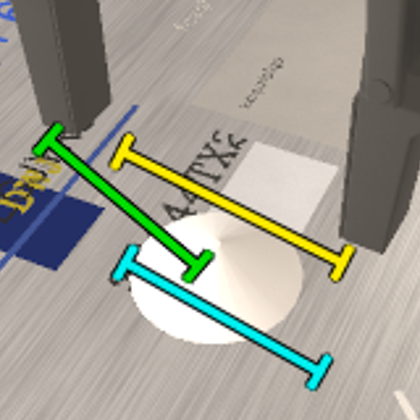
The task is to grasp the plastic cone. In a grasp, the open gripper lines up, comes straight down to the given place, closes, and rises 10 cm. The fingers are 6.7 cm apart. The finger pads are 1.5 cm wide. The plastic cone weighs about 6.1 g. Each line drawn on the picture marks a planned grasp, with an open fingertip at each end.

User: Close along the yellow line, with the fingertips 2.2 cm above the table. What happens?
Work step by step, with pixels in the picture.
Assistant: Open fingertips: (122, 151) and (342, 262)
Way in: clear.
Between the pads: nothing. They close 1.0 cm short of it.
Answer: The fingers miss it, and close on air.
